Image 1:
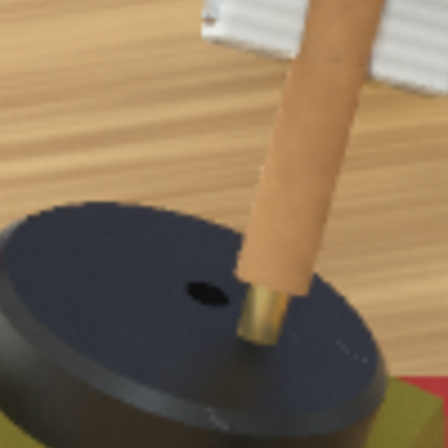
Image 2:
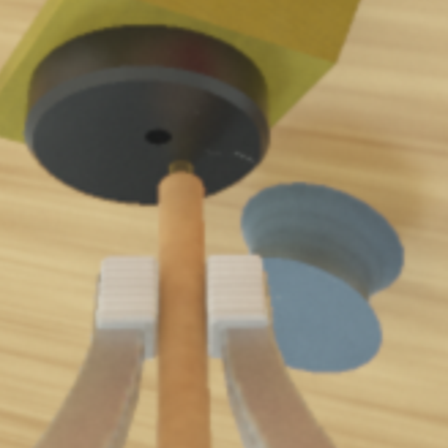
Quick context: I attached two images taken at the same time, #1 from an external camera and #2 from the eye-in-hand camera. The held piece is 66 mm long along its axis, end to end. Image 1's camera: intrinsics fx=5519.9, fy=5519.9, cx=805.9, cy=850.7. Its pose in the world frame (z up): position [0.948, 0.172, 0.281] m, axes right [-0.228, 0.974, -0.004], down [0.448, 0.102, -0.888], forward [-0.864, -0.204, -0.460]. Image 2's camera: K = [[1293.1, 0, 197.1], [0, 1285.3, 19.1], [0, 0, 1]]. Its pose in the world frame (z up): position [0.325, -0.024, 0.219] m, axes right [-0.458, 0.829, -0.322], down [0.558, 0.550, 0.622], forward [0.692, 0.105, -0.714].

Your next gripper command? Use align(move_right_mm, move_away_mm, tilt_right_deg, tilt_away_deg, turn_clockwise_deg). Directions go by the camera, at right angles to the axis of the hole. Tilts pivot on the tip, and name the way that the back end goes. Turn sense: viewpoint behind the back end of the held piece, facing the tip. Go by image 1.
align(-5.8, 6.9, 4, -19, 0)
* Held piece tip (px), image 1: (256, 339)
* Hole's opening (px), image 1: (207, 294)
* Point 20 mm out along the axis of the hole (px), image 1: (269, 114)
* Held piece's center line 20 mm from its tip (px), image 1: (310, 135)
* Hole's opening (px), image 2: (158, 137)
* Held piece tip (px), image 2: (180, 168)
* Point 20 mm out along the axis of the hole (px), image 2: (155, 247)
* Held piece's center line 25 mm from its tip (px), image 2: (182, 274)
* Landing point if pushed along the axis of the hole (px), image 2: (181, 164)
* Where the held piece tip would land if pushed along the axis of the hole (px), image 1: (254, 346)
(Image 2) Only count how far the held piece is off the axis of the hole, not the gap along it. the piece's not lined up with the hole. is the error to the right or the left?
to the right
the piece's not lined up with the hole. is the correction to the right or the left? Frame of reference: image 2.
to the left
